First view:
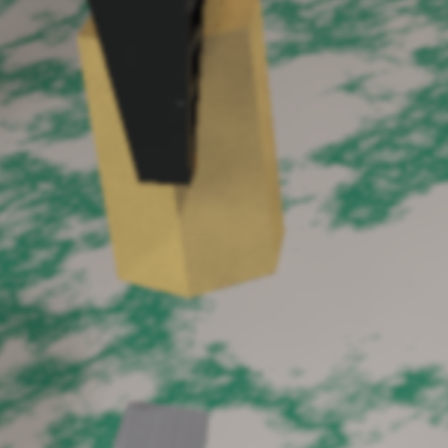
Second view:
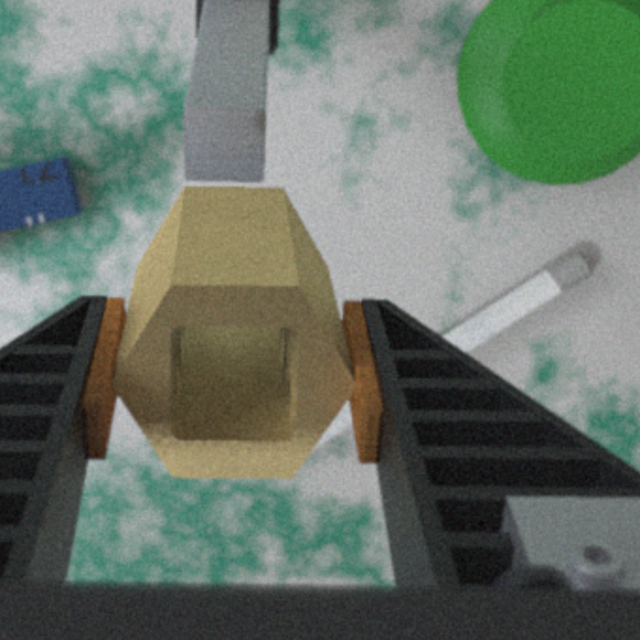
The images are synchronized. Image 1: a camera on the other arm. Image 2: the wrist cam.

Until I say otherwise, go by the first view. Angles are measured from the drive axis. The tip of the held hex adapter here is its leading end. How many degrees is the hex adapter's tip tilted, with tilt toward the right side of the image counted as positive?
12°

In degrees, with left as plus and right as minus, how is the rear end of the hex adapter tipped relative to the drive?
+12°

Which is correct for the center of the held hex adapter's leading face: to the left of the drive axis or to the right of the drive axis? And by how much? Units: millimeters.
Right, 4 mm

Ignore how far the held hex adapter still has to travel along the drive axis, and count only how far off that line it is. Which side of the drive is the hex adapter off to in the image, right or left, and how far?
Right, 4 mm

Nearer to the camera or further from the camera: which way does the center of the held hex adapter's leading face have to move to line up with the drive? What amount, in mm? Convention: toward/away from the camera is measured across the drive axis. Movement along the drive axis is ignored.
Nearer, 2 mm

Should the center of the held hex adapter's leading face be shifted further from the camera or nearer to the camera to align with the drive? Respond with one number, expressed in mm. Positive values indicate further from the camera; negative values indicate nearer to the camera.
-2

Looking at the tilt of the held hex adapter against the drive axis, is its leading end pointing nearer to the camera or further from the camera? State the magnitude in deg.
Nearer, 4°

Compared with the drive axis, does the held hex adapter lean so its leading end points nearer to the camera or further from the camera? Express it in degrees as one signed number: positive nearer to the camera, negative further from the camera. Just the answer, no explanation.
+4
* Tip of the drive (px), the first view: (162, 429)
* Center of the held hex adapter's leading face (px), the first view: (203, 256)
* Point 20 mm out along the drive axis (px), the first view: (171, 317)
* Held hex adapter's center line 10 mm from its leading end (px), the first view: (194, 192)
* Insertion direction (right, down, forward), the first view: [-0.13, 0.84, 0.52]
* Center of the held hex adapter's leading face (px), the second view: (232, 265)
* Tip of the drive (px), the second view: (224, 145)
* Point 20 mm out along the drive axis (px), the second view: (218, 208)
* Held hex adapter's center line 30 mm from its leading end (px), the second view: (233, 362)
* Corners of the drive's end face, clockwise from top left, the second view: (183, 107), (266, 108), (264, 182), (184, 180)
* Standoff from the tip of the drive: 29 mm
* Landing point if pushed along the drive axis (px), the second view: (239, 165)
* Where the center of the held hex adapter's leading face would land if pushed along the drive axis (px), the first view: (188, 423)

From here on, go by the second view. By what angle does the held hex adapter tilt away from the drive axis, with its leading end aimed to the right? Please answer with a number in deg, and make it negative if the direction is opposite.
-1
